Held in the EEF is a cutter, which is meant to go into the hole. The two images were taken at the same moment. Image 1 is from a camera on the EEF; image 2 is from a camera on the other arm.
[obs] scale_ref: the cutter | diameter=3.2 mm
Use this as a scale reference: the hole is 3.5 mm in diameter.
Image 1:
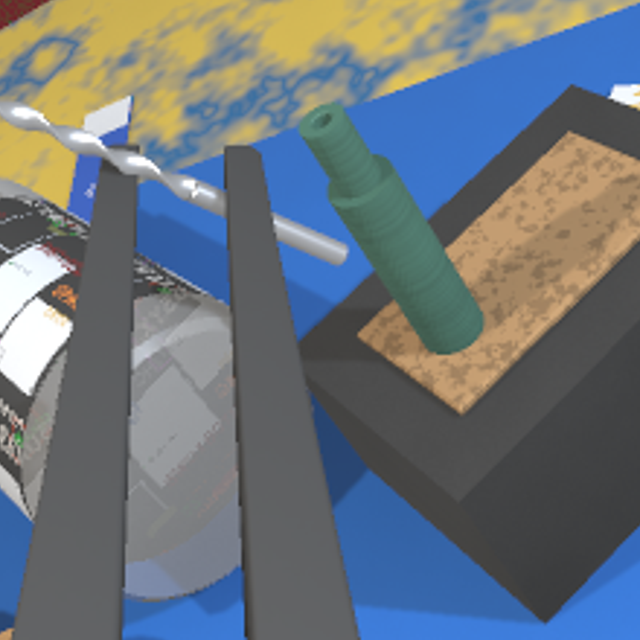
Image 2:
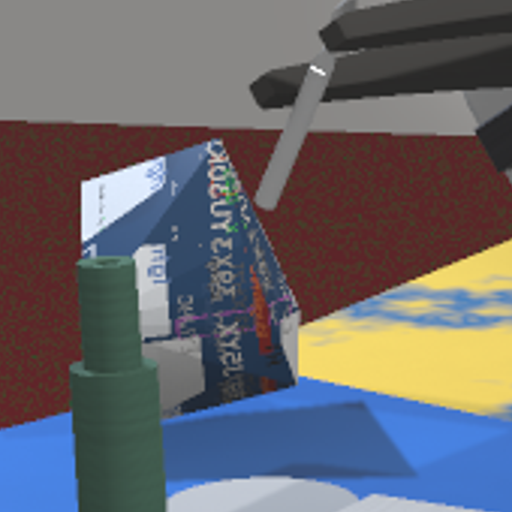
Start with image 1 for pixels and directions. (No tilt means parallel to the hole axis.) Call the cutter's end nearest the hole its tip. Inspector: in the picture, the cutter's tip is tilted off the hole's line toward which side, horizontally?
Right

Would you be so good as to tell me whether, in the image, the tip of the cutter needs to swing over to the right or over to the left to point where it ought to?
It needs to swing 30° over to the left.

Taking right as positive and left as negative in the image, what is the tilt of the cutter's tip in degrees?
30°

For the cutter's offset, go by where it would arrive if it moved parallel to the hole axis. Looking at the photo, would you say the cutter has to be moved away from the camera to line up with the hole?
Yes

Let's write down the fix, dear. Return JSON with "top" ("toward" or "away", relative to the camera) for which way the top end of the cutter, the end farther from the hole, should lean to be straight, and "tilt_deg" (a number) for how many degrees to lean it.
{"top": "toward", "tilt_deg": 10}
